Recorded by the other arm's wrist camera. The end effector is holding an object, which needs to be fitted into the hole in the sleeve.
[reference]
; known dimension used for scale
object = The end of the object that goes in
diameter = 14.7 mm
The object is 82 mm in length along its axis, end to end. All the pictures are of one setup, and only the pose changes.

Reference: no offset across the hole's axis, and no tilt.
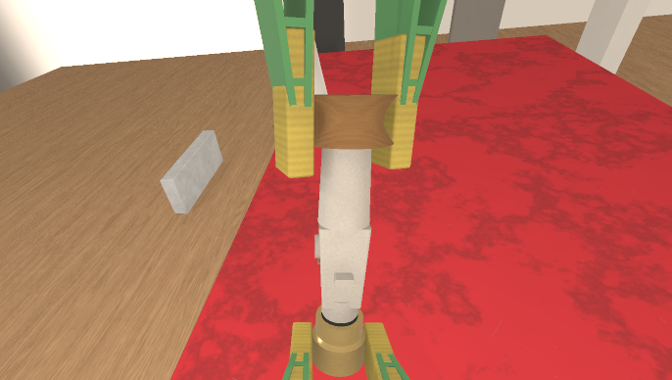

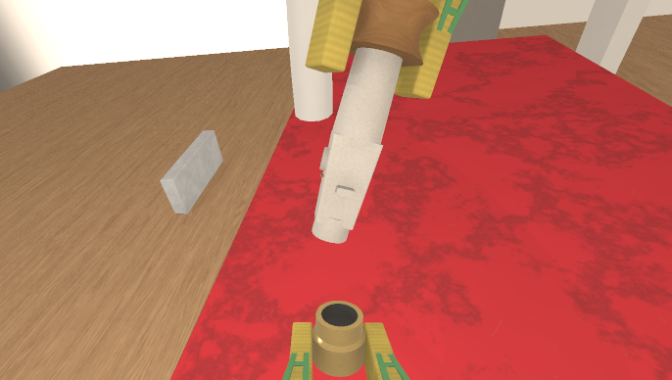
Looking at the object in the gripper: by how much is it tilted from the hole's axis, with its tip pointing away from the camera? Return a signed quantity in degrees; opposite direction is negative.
-4
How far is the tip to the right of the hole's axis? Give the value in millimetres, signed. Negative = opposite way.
-5.4
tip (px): [328, 235]
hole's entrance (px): [339, 314]

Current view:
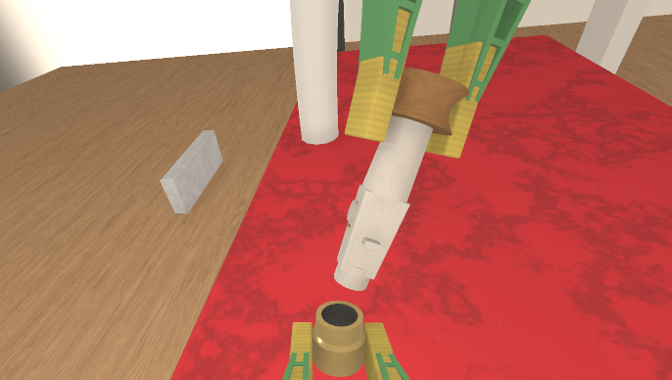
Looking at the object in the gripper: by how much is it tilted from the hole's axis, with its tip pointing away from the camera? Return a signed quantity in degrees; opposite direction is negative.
-9
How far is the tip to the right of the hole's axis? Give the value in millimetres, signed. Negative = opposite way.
3.5
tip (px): [349, 282]
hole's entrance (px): [339, 314]

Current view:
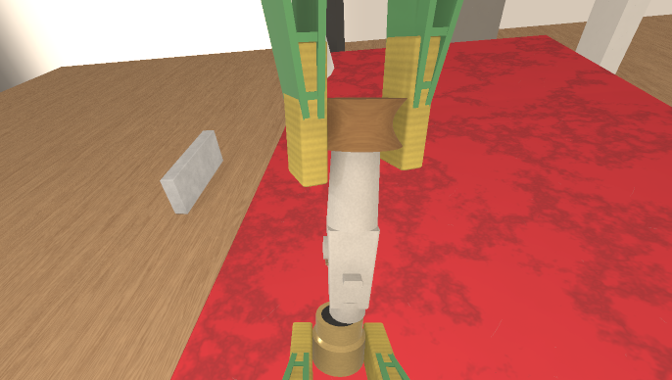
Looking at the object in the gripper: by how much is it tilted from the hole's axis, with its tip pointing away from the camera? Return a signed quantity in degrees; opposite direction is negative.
0
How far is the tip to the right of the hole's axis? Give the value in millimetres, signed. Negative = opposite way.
3.0
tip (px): [347, 312]
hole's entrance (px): [339, 314]

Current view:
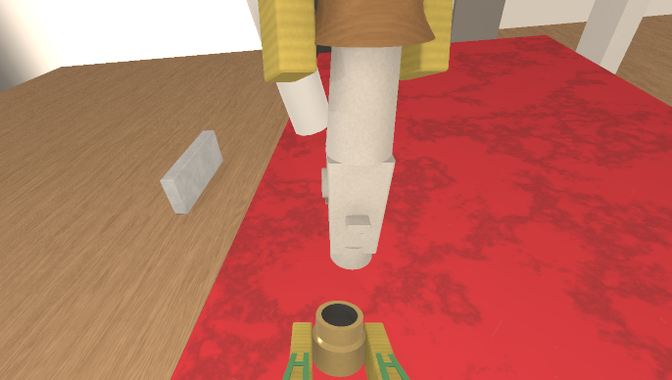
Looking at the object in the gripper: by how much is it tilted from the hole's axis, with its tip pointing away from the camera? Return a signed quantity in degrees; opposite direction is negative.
15
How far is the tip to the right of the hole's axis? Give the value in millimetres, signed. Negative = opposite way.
3.2
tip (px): [350, 255]
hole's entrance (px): [339, 314]
